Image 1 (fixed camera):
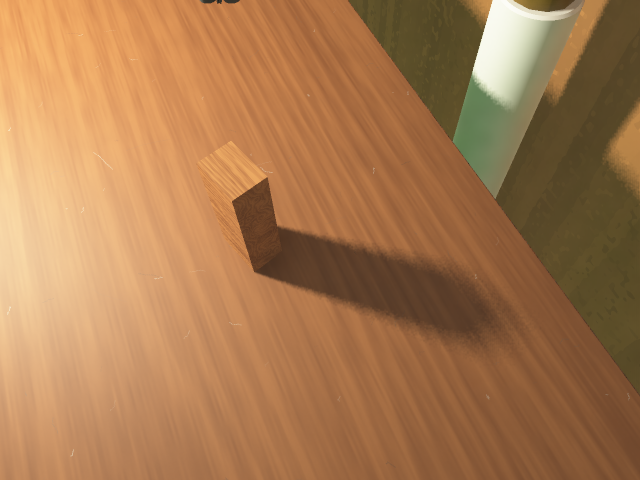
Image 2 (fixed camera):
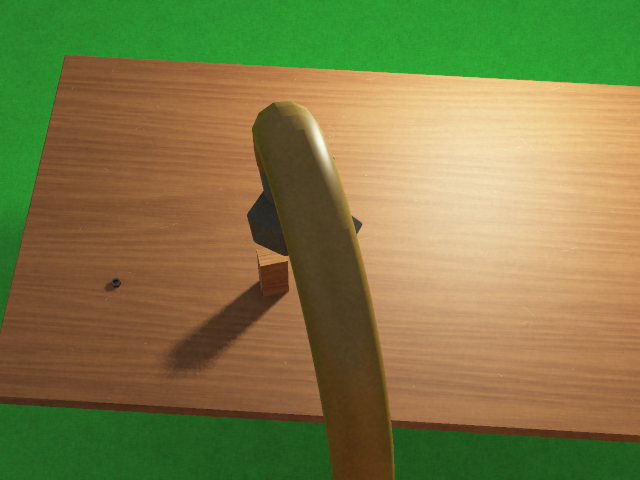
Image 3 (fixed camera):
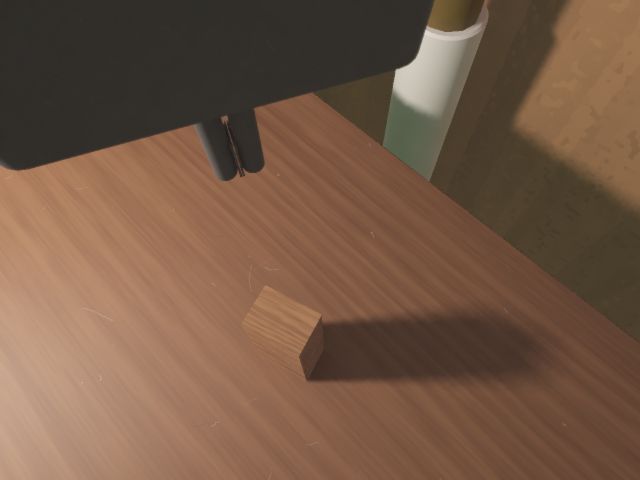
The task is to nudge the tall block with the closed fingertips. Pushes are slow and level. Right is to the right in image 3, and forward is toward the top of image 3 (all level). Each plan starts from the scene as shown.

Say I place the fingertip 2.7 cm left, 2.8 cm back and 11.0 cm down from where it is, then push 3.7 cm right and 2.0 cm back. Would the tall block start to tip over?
Yes.

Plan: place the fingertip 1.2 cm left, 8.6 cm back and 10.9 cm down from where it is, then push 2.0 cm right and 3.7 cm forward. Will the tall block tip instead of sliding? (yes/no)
yes

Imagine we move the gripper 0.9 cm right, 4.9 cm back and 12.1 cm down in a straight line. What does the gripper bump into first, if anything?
The tall block

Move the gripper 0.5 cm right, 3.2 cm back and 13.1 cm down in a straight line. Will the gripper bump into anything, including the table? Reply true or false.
true
